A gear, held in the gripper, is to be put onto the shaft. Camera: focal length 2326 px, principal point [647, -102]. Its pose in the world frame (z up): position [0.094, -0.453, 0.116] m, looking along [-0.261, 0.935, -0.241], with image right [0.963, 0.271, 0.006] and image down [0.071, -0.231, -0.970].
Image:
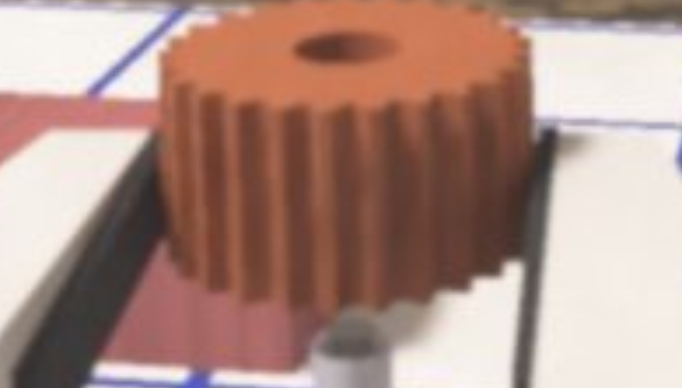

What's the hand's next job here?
Shift the gear 1 mm closer to the camera. Then push it straight on.
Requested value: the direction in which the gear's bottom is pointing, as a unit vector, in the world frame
[0.00, 0.01, -1.00]
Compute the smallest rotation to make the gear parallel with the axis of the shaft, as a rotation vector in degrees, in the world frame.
[0, 0, 0]
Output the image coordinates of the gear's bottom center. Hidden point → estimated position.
[352, 238]
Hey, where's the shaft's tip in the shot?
[351, 328]
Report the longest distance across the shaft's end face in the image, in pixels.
51 px
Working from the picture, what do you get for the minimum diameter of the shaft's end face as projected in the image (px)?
21 px
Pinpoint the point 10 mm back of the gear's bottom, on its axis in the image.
[348, 98]
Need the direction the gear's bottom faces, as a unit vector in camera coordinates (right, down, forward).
[-0.01, 0.97, 0.25]
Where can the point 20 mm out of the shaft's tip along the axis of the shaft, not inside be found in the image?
[344, 47]
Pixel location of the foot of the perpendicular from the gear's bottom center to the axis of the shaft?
[349, 242]
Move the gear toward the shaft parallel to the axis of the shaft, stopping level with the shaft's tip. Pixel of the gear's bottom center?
[354, 324]
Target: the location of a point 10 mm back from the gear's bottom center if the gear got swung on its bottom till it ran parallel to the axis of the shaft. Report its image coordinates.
[348, 97]
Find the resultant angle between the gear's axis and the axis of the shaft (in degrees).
0°
